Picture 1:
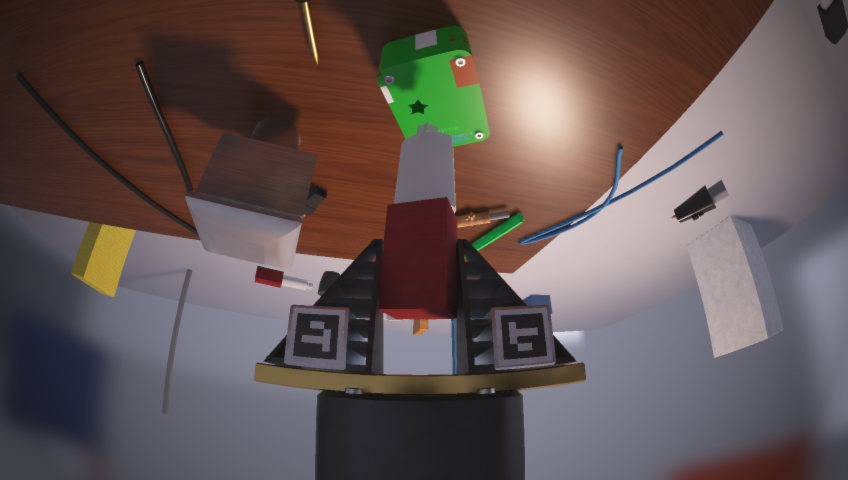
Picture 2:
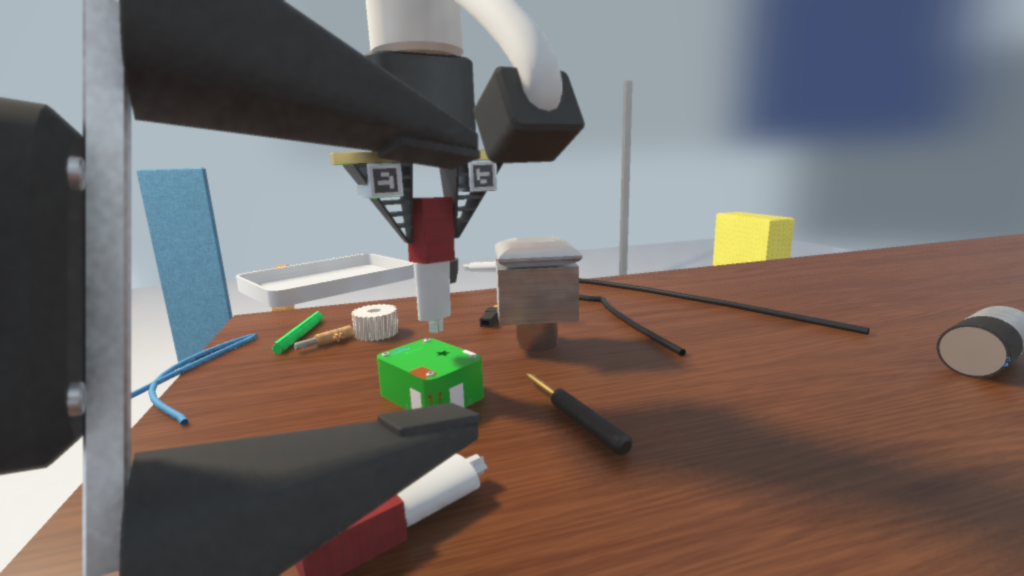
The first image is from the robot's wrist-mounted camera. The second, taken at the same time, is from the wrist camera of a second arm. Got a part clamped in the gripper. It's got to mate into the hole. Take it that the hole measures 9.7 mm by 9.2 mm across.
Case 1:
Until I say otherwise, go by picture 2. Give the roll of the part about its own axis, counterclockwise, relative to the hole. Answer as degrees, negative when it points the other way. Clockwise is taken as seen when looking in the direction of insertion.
0

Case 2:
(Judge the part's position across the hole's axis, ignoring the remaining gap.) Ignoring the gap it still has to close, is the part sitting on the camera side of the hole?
Yes

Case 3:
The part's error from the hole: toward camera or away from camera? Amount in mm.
Toward camera, 2 mm.

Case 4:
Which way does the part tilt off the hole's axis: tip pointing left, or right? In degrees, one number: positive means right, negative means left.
-1

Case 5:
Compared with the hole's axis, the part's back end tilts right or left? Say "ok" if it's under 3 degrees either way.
ok

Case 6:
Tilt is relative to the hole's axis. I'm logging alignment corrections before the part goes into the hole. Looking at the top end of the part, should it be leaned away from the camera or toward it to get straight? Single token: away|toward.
toward

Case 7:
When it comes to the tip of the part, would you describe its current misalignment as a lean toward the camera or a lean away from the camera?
Toward

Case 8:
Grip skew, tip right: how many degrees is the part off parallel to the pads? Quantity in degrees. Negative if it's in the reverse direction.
-3
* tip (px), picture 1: [427, 127]
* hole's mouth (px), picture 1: [417, 107]
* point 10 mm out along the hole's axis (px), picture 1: [417, 121]
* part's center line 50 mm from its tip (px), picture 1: [422, 233]
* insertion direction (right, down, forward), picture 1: [0.00, -0.87, 0.50]
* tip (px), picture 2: [435, 331]
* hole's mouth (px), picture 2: [443, 353]
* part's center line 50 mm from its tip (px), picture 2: [431, 247]
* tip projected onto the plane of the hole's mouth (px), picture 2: [437, 355]
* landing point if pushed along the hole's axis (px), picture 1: [427, 105]
